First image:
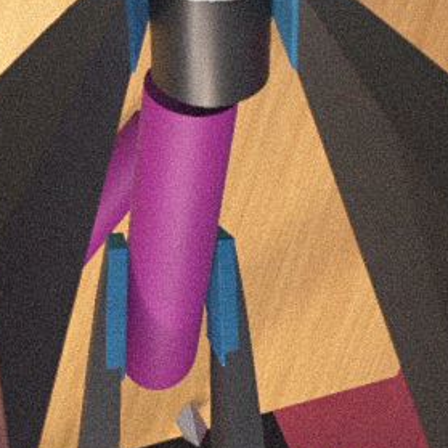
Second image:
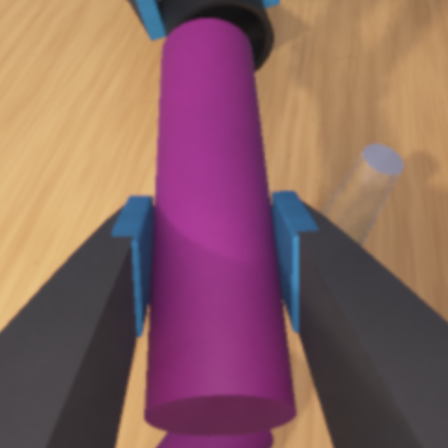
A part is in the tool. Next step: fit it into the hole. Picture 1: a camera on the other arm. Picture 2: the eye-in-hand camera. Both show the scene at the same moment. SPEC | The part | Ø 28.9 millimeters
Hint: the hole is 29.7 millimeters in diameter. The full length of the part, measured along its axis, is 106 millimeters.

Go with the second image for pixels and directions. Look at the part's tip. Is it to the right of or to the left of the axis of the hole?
left
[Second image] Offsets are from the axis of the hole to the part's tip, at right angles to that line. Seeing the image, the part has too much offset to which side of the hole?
The left
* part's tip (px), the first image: (192, 83)
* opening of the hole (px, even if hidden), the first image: (210, 67)
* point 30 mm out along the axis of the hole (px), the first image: (210, 149)
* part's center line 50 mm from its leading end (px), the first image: (174, 216)
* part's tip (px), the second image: (206, 56)
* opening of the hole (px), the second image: (221, 47)
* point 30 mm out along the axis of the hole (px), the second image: (239, 111)
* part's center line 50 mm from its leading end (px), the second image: (211, 182)
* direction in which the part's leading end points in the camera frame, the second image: [-0.02, -0.76, 0.65]
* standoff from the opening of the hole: 4.5 mm
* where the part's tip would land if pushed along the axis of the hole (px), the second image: (204, 47)
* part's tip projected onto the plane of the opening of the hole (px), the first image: (191, 70)
